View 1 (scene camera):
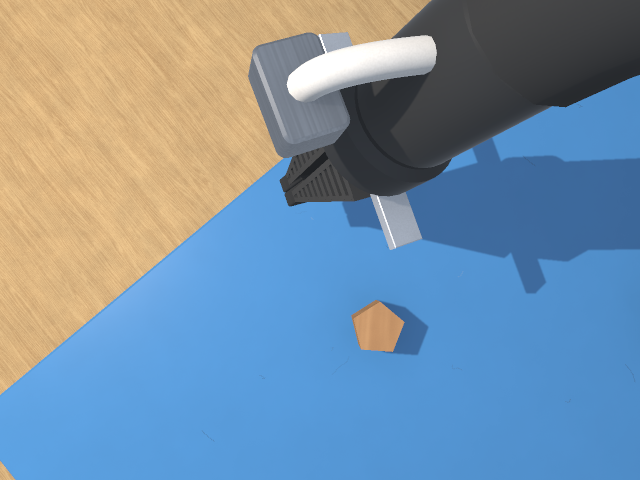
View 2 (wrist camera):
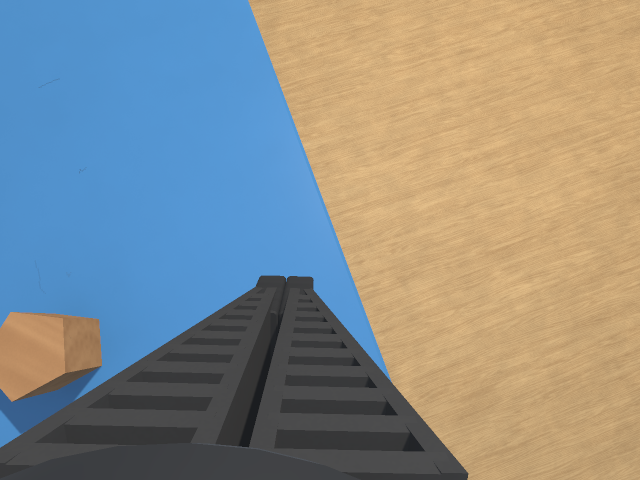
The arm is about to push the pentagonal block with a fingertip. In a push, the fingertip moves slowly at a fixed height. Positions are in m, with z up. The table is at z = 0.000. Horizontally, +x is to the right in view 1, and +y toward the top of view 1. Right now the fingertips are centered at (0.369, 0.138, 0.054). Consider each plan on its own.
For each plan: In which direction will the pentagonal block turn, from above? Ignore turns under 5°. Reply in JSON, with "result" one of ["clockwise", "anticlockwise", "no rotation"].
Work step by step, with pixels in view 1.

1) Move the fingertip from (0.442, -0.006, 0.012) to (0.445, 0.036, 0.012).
Center of mass: (376, 326)
Path: (390, 382) to (394, 327)
Looking along the push, its line passes 0.014 m right of the center of mass.
Pushing on the right turns it counterclockwise.
Answer: {"result": "anticlockwise"}

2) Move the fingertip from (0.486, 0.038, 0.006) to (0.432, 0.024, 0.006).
Center of mass: (376, 326)
Path: (444, 324) to (377, 341)
Looking along the push, its line passes 0.013 m left of the center of mass.
Pushing on the left turns it clockwise.
Answer: {"result": "clockwise"}

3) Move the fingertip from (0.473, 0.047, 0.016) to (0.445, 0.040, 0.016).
Center of mass: (376, 326)
Path: (430, 313) to (394, 322)
The line of the push goes through the center of mass.
That leaves almost no lever to turn it.
Answer: {"result": "no rotation"}
